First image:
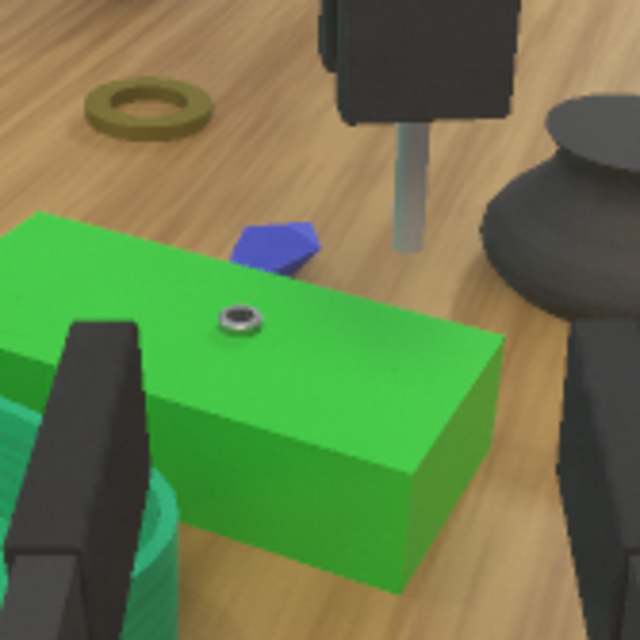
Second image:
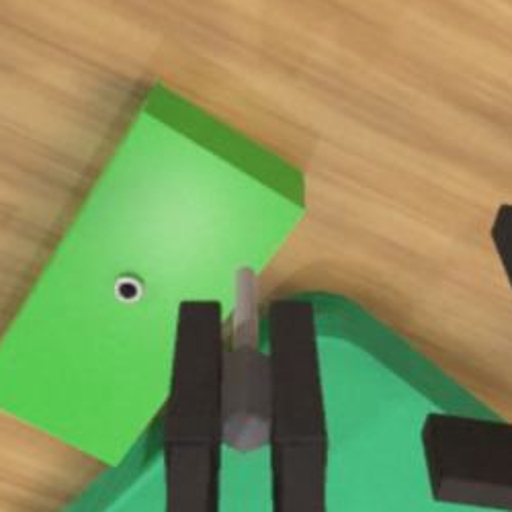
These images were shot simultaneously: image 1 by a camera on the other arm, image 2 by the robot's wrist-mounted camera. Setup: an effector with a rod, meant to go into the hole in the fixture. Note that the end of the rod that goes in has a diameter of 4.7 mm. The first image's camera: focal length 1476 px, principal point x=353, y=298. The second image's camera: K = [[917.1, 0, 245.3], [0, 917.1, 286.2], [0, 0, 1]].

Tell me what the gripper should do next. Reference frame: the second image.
Swing the rod's rear end 3° left, pivoting on its tip. Shift the rod 26.1 mm left and 27.8 mm away from the camera. Then slide it straight in.
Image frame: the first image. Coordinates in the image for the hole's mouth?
x=240, y=315
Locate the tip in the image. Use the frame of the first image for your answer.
x=407, y=245
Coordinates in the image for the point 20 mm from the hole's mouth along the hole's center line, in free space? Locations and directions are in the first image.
x=242, y=213
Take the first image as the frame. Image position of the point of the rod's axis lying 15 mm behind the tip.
x=412, y=156
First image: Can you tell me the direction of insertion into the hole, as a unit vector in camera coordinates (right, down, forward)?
[-0.06, 0.86, 0.50]
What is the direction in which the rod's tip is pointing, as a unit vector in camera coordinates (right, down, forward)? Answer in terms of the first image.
[-0.02, 0.84, 0.55]
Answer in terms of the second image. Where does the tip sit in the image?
x=245, y=275
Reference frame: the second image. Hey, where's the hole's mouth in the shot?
x=127, y=290
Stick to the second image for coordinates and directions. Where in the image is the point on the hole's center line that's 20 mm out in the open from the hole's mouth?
x=114, y=331
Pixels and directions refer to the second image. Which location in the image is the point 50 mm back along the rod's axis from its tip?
x=245, y=427
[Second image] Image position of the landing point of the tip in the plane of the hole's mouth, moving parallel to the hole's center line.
x=251, y=216
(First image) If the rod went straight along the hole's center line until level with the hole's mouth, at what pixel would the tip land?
x=393, y=412
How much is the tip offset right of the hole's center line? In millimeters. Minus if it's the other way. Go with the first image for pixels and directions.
26.4
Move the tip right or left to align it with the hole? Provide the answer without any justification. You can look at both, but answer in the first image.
Left
